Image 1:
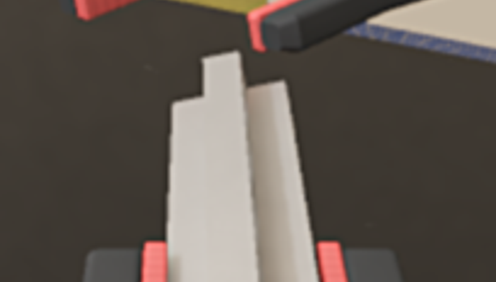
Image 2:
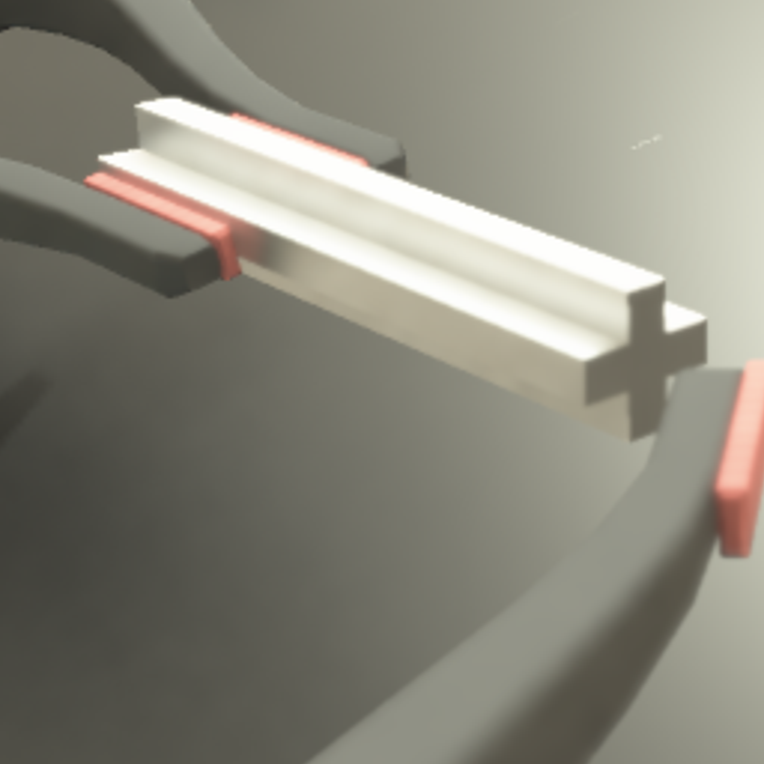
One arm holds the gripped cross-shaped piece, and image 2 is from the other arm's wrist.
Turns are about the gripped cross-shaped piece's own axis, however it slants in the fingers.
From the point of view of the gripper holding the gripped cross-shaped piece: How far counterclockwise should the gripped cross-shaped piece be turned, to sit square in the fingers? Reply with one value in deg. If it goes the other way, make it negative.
-12
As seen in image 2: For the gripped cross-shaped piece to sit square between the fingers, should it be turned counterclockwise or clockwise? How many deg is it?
Counterclockwise, 12°
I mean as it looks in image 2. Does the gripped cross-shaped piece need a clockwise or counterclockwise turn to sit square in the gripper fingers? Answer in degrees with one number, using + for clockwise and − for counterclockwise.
-12
